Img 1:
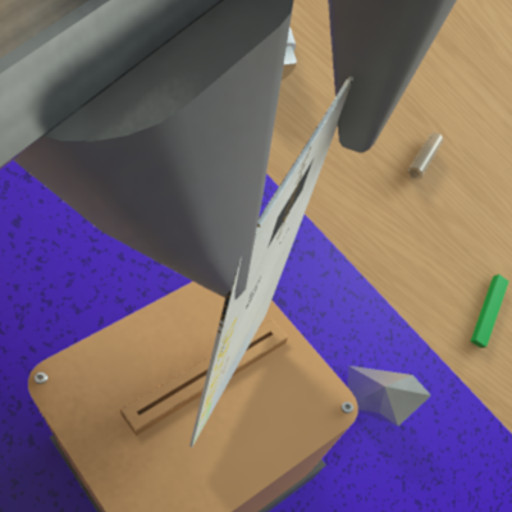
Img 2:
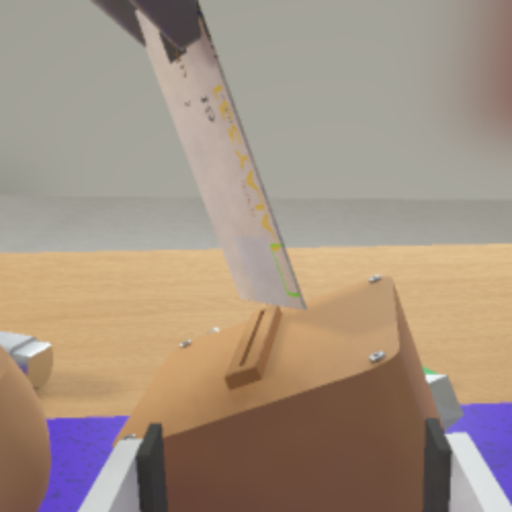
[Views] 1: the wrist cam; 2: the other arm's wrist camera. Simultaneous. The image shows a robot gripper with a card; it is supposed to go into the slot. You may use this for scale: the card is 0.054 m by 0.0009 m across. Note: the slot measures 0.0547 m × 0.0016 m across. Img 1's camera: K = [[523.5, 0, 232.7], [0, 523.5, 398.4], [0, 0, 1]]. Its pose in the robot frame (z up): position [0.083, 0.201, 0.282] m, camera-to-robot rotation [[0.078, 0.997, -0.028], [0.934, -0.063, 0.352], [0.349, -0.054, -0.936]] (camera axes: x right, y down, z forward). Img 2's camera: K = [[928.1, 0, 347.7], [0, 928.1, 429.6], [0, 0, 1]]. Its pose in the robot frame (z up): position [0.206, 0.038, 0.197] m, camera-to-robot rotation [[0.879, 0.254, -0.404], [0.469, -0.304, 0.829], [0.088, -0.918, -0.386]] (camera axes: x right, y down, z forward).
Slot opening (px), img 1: [208, 371]
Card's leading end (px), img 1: [230, 376]
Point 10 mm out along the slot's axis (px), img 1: [210, 356]
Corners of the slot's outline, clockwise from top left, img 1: [138, 410], [269, 331], [272, 335], [141, 414]
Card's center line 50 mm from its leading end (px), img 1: [262, 279]
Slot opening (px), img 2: [253, 335]
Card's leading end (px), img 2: [270, 303]
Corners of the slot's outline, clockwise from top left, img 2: [260, 311], [265, 309], [244, 364], [238, 366]
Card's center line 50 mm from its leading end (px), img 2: [207, 129]
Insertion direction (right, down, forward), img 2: [0.33, 0.87, 0.36]
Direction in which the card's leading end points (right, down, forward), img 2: [0.32, 0.89, 0.32]
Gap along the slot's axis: 6 mm
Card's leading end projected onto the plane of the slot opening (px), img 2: [279, 324]
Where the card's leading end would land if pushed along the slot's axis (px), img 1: [228, 385]
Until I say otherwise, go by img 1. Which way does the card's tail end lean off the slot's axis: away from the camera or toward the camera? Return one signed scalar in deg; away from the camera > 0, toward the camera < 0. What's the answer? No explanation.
+1
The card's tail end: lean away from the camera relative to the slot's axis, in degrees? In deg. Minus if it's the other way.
+1
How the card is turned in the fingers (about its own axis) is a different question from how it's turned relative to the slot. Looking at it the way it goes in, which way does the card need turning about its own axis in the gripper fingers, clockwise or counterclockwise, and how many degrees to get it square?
10° clockwise
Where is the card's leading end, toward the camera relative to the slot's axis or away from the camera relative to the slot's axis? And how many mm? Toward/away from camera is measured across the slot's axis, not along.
Toward, 4 mm
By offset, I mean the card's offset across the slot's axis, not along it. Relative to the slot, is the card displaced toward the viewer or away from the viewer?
Toward the viewer
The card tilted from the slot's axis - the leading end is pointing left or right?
Left
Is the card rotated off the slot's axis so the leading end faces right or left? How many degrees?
Left, 2 deg
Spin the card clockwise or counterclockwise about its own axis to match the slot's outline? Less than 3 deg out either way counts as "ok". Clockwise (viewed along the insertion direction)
Clockwise
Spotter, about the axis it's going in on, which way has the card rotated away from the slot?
Counterclockwise
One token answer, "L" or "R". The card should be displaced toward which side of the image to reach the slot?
L
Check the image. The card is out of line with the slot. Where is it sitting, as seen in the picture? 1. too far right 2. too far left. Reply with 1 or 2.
1
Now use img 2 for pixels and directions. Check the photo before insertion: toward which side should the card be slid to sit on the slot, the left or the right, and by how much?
The left, 8 mm
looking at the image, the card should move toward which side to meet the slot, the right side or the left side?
the left side
